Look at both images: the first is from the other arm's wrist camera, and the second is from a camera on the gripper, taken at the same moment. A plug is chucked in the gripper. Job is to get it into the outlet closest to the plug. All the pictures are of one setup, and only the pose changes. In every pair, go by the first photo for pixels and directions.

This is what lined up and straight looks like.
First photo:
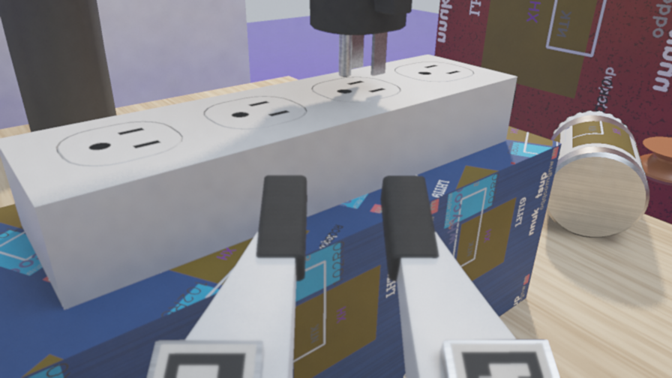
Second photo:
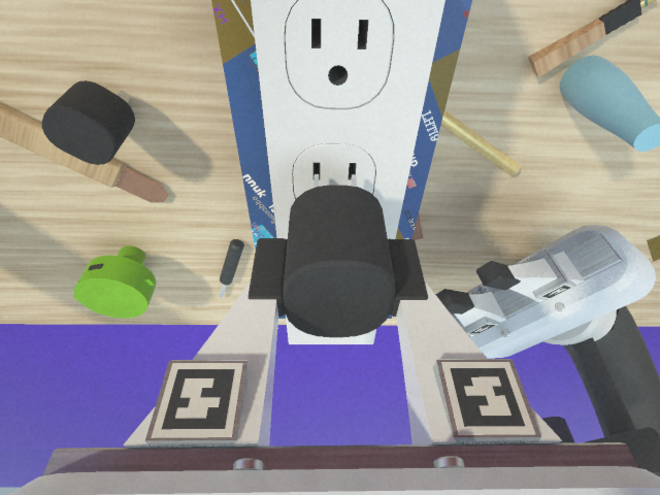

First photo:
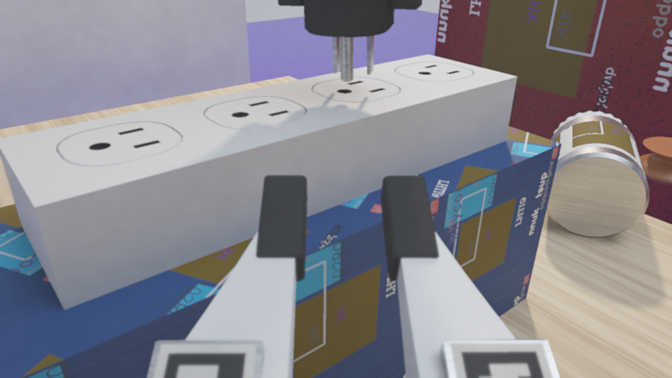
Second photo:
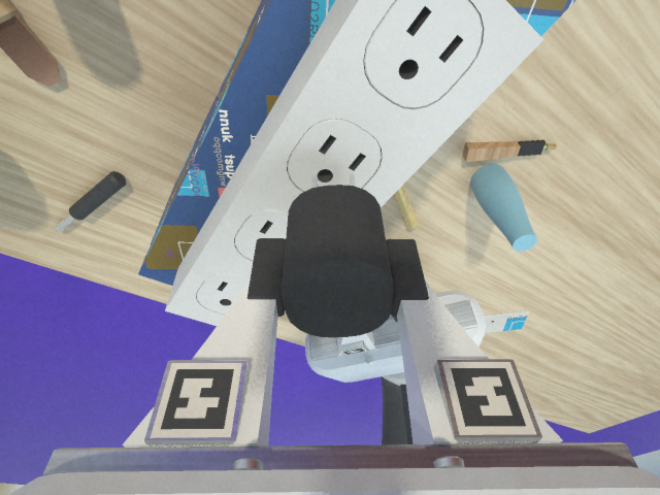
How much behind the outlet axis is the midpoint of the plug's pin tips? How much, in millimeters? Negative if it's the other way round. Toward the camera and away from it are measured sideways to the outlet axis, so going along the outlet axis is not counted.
-7
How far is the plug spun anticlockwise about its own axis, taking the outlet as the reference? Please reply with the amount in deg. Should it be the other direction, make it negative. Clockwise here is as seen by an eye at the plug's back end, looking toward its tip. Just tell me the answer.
37
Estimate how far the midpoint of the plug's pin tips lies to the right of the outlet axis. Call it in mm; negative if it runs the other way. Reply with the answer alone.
-2
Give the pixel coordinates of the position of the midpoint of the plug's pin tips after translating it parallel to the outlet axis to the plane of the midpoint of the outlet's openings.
(350, 94)

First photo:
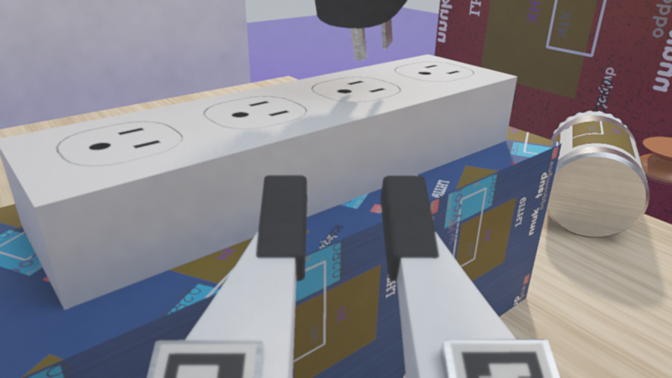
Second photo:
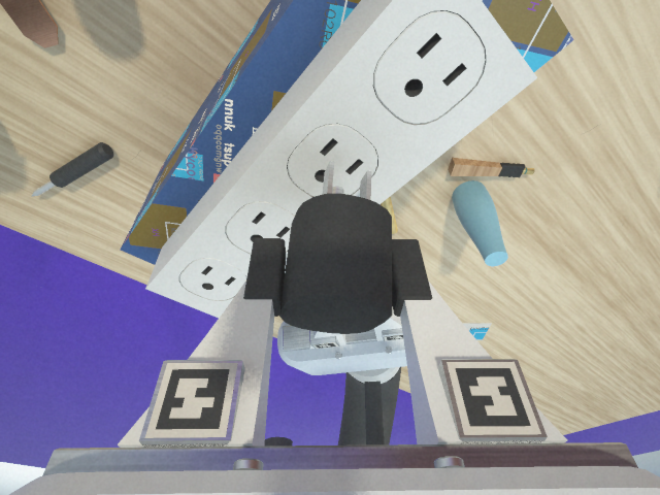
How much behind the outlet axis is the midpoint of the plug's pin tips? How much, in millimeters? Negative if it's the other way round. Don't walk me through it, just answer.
4
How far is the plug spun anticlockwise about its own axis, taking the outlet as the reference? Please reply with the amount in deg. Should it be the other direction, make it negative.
24
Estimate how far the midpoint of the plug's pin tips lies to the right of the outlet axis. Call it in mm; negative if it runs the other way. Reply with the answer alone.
4
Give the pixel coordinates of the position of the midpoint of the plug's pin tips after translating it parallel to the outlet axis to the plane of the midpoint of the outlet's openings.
(365, 86)

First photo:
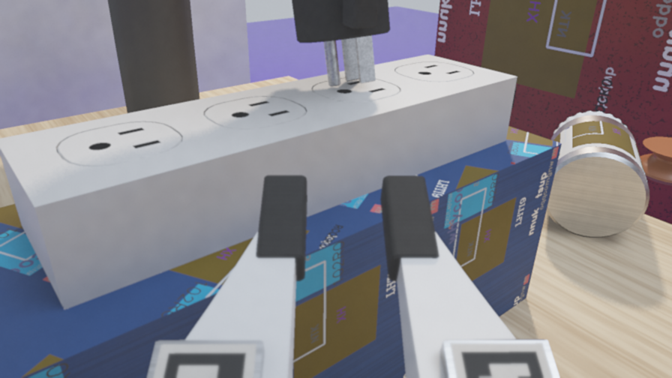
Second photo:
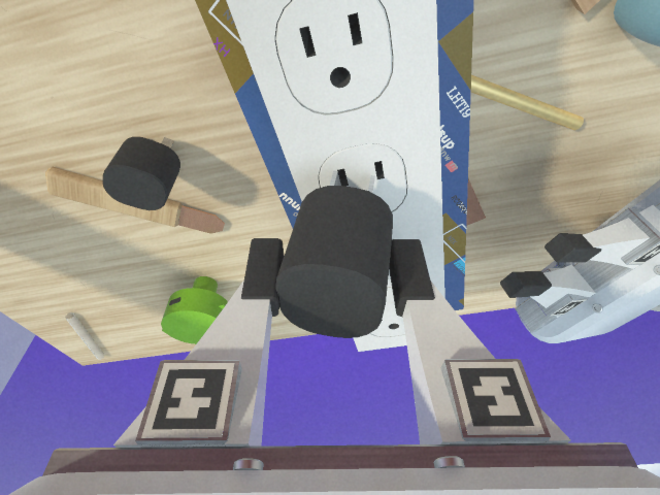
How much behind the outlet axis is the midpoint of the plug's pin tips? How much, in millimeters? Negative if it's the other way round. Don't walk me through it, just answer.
3
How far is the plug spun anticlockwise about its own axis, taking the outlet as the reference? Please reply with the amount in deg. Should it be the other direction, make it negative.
-15
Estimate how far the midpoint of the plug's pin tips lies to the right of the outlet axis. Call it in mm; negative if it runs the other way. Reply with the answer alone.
-3
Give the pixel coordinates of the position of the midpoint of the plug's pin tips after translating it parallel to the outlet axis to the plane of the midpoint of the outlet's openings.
(348, 86)

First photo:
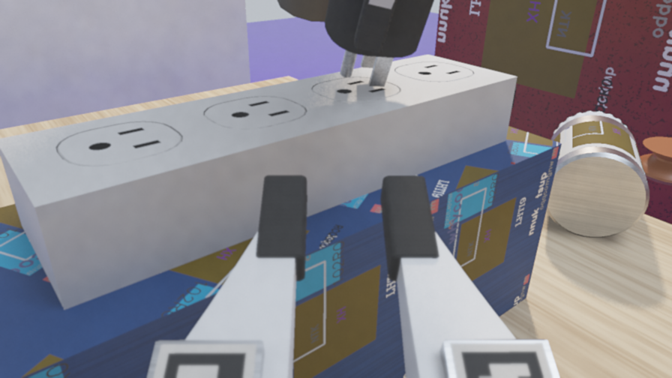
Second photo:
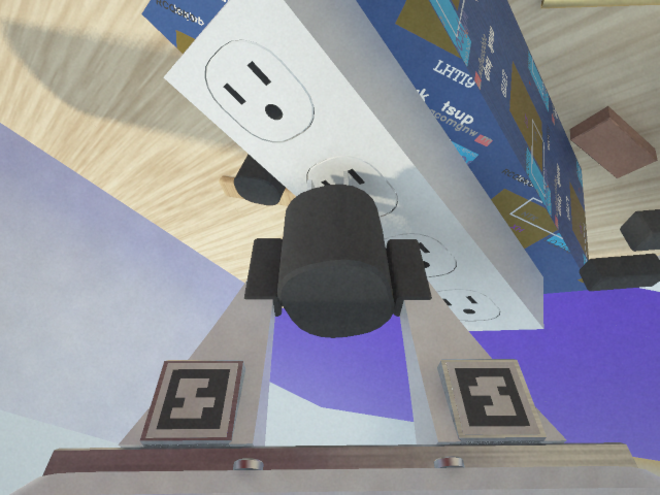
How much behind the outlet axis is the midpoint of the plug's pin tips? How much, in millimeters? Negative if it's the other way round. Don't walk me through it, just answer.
6
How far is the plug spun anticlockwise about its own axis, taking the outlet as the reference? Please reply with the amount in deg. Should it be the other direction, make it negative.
-25
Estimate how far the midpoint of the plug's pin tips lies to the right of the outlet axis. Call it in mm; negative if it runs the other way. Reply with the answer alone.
1
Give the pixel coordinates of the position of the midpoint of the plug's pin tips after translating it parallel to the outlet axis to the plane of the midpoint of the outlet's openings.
(359, 84)
